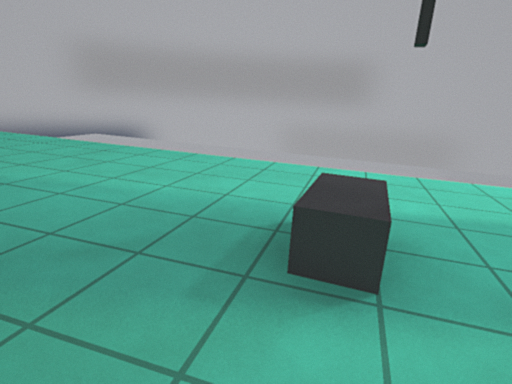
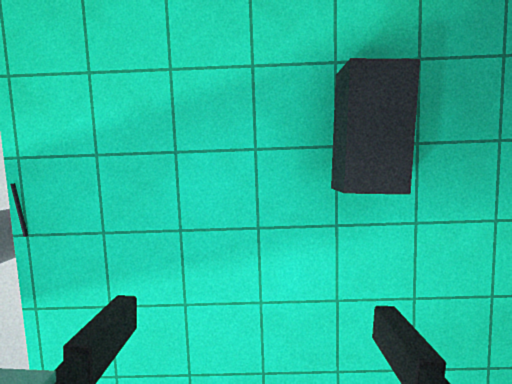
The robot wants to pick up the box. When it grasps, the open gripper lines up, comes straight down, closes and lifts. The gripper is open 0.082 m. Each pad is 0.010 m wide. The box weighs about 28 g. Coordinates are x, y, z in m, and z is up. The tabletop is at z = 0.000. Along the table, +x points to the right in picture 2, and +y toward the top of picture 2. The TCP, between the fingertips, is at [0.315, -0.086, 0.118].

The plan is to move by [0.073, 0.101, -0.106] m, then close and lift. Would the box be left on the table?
No

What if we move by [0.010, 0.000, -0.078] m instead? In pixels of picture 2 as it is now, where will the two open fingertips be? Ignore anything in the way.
[205, 247] and [340, 253]
